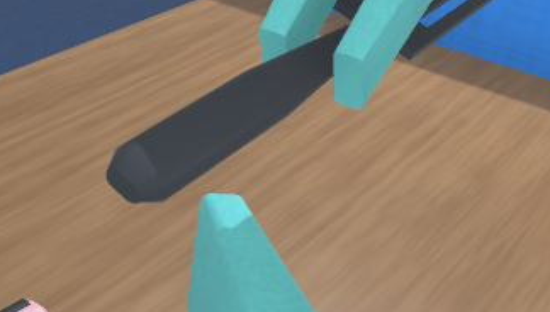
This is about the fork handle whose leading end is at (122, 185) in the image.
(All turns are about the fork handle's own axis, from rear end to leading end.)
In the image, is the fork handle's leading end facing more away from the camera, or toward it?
toward
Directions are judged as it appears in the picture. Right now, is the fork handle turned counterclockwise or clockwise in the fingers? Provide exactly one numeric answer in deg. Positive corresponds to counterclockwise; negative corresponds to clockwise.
-15.8
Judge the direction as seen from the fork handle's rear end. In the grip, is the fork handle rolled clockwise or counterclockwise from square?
counterclockwise
